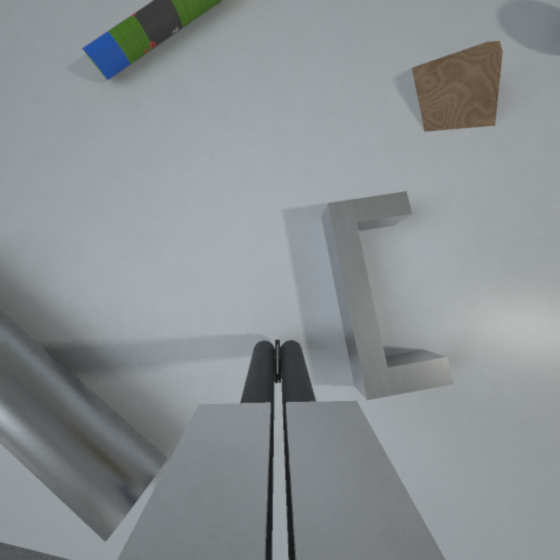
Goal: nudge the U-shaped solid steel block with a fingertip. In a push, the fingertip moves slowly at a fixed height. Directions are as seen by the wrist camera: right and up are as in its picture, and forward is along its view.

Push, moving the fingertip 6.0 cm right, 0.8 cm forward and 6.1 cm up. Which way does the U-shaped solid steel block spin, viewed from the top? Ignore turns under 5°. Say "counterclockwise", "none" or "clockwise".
clockwise
